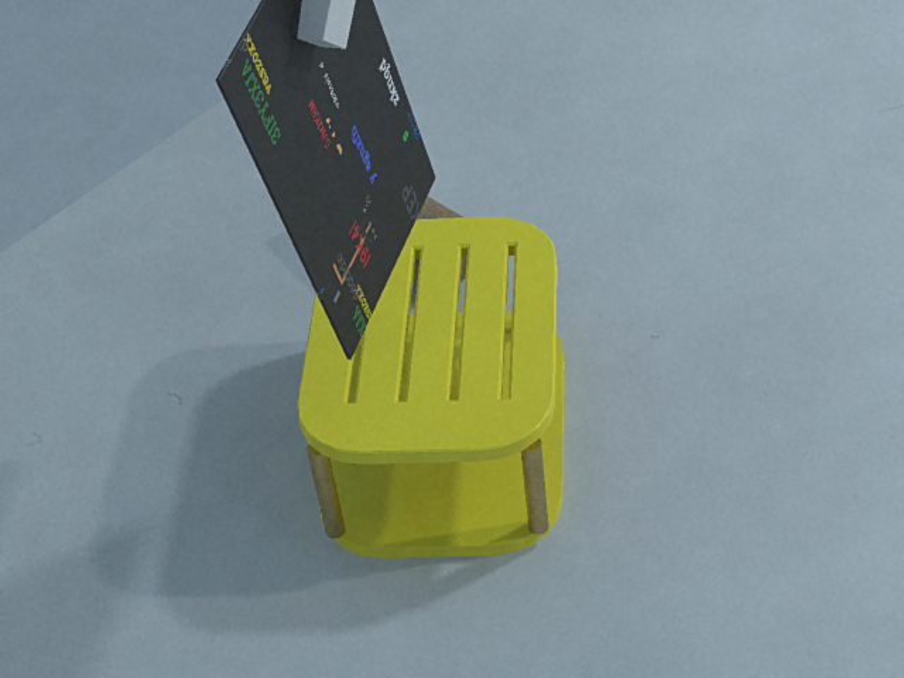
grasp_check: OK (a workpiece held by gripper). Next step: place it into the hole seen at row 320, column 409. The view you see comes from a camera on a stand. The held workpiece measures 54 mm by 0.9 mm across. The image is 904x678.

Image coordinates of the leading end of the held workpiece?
(393, 265)
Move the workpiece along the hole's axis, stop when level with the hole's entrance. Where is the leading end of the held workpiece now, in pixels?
(409, 367)
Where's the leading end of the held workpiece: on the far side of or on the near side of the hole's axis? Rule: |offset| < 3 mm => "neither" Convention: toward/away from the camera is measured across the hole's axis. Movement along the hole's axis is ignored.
near side
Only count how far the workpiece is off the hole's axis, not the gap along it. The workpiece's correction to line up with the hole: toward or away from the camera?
Away
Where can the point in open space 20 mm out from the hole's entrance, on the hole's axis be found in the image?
(400, 259)
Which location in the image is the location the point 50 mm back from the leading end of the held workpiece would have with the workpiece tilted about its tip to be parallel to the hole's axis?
(364, 85)
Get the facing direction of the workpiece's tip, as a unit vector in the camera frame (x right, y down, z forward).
[0.23, 0.60, 0.77]
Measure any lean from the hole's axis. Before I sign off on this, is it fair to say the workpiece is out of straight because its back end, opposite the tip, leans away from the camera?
No
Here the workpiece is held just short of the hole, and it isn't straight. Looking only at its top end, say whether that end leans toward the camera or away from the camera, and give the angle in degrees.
Toward the camera, 7°
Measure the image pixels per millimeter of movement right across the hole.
4.0
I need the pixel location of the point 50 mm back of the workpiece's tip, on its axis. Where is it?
(330, 111)
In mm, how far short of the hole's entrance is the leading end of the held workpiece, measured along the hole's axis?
33 mm
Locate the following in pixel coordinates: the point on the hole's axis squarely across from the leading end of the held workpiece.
(393, 218)
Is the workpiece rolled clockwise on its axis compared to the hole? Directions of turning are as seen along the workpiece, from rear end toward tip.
yes
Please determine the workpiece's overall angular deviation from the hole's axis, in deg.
11°
